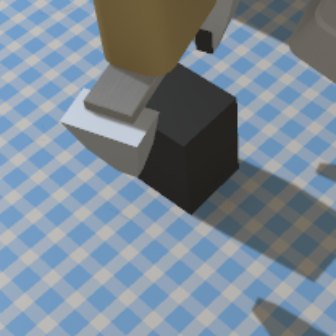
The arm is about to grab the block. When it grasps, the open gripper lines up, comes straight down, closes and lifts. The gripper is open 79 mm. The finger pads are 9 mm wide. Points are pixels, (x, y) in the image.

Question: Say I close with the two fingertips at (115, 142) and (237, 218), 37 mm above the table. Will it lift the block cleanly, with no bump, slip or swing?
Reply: No
